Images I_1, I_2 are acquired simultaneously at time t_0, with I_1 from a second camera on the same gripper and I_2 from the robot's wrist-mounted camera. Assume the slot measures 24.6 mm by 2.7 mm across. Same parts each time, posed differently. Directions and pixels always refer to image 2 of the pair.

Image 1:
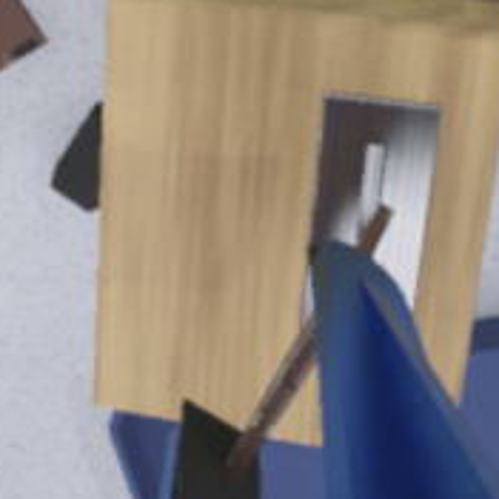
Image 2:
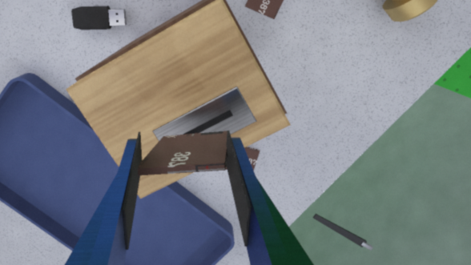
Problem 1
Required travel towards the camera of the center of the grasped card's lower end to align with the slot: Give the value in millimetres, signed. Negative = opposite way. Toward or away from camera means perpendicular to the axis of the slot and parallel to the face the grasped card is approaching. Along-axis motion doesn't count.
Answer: -1
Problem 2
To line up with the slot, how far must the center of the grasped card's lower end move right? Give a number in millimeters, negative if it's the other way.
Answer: 3

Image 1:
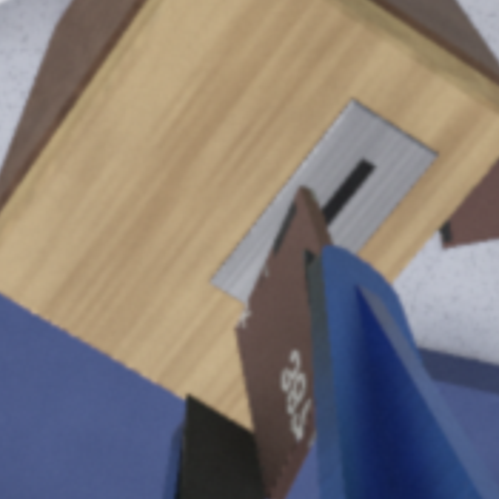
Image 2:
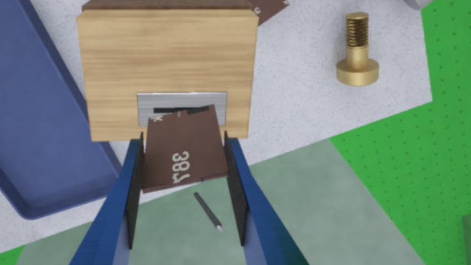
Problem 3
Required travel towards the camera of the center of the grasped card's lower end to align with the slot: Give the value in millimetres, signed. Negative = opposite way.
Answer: -10
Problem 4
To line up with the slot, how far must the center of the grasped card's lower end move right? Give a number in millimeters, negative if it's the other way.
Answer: 0

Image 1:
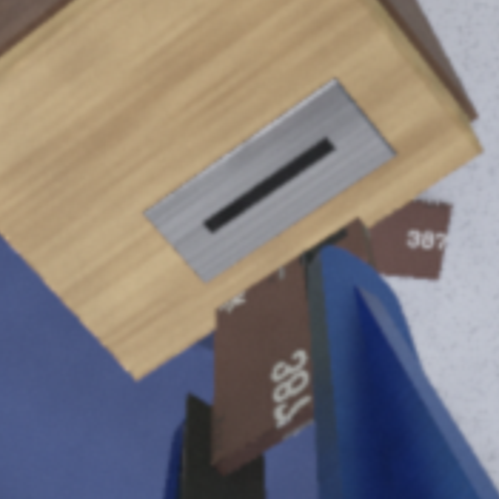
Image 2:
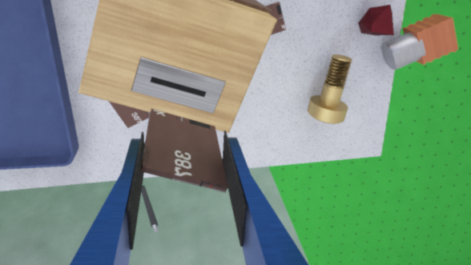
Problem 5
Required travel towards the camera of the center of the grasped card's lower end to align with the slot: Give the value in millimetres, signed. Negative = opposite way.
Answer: 2
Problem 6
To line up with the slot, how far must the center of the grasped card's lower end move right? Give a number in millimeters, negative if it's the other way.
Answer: -1

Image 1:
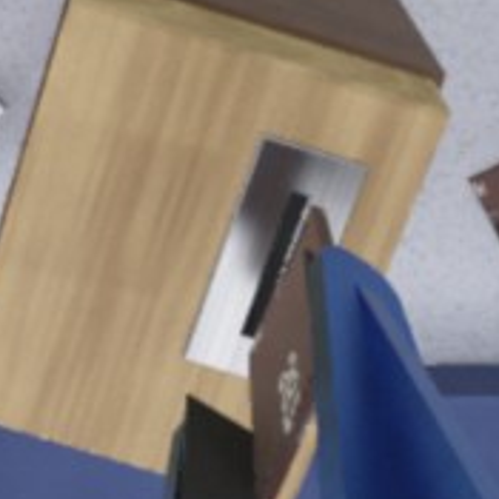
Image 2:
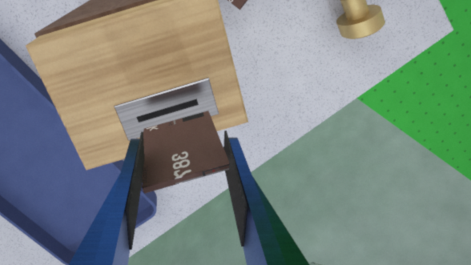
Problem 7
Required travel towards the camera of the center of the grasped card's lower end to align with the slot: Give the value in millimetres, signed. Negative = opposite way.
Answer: -1
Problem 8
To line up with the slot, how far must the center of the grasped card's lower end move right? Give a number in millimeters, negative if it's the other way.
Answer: -3

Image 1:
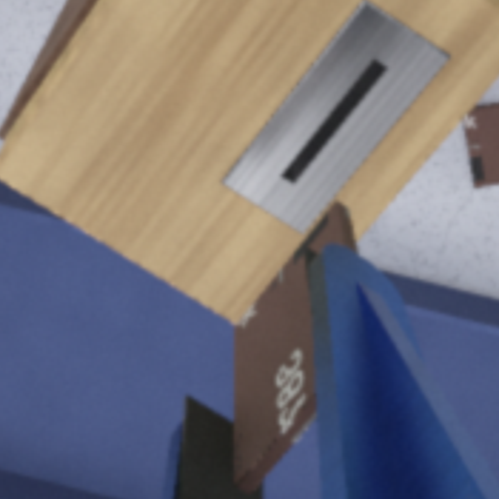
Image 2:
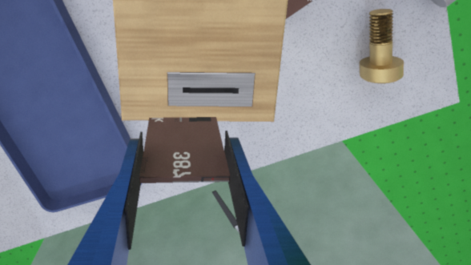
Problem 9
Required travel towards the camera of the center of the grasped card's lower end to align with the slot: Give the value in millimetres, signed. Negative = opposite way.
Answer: -1
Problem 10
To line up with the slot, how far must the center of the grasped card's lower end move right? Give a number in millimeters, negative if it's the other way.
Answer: 11

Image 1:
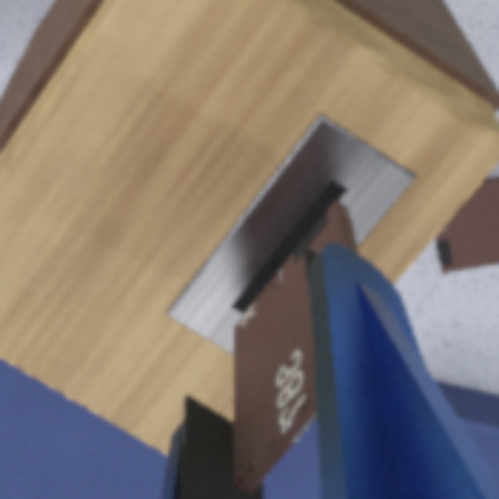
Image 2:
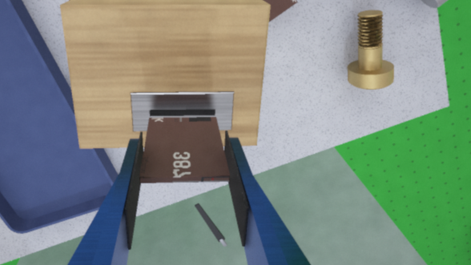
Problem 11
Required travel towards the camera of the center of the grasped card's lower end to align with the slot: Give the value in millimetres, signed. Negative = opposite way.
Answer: 0
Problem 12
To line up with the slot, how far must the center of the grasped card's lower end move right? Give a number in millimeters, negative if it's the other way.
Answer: 0
